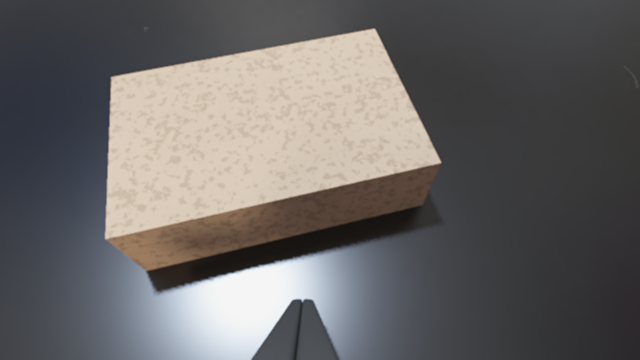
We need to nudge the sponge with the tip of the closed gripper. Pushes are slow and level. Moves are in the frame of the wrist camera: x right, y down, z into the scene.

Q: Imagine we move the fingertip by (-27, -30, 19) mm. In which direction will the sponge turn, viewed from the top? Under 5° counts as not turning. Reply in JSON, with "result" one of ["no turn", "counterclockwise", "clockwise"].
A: {"result": "clockwise"}

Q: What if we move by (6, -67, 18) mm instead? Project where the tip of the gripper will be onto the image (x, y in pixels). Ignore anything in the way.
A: (323, 86)
